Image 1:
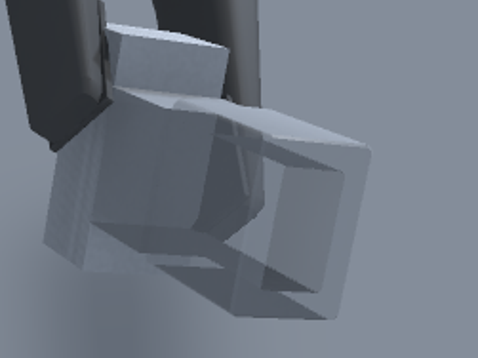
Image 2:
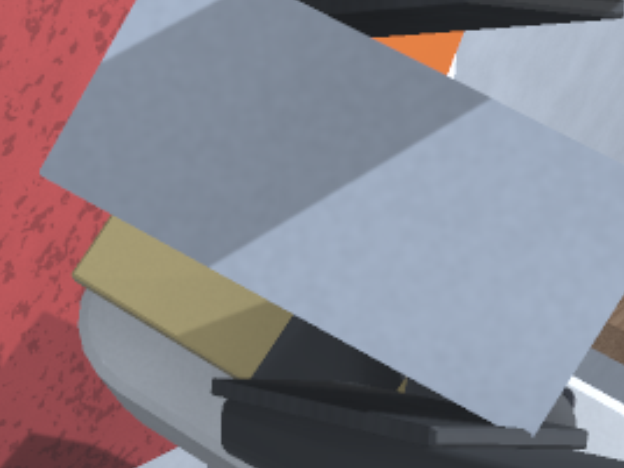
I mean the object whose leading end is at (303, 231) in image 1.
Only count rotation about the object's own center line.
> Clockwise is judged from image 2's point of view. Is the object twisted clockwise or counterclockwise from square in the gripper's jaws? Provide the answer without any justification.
Clockwise
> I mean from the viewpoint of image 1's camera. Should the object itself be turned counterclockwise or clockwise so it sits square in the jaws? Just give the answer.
Clockwise
